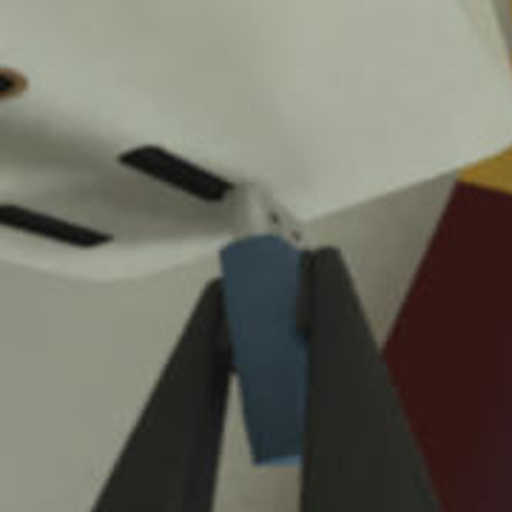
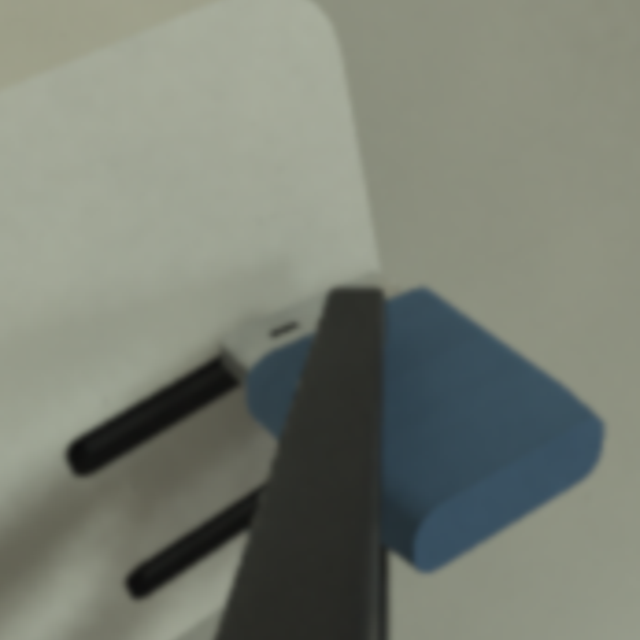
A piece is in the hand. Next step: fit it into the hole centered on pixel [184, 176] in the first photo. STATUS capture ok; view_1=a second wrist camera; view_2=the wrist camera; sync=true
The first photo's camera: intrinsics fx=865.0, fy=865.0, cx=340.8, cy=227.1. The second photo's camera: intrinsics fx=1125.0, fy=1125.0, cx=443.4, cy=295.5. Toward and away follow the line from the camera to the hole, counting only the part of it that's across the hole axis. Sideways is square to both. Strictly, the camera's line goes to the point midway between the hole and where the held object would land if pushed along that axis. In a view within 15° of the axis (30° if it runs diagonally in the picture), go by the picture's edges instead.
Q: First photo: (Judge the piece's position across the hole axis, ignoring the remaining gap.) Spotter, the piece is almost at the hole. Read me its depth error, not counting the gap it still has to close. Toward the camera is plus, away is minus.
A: -17.0 mm
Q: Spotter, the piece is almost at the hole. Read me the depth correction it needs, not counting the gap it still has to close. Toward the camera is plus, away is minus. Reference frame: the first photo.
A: +17.0 mm
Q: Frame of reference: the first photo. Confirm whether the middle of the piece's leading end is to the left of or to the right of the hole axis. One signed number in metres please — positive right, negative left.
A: 0.0105
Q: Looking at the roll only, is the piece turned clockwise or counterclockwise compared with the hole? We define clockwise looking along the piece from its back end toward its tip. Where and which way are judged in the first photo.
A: clockwise
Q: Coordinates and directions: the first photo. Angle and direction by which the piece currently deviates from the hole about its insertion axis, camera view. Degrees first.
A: 8° clockwise
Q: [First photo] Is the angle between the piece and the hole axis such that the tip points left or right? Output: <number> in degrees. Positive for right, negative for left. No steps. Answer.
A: 1
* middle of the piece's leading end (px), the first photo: (265, 208)
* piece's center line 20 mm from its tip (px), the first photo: (287, 334)
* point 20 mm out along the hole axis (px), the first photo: (208, 320)
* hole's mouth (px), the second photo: (163, 409)
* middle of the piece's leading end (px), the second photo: (304, 317)
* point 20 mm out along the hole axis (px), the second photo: (256, 506)
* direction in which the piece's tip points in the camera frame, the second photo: [-0.63, -0.45, 0.63]
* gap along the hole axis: 0.0003 m
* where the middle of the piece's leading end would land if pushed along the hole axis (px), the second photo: (302, 316)
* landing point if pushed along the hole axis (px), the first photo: (265, 206)
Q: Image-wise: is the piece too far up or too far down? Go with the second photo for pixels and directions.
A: Too far up
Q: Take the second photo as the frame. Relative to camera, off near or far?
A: Far
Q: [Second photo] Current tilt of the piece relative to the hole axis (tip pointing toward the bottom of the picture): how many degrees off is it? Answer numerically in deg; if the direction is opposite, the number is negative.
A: -1
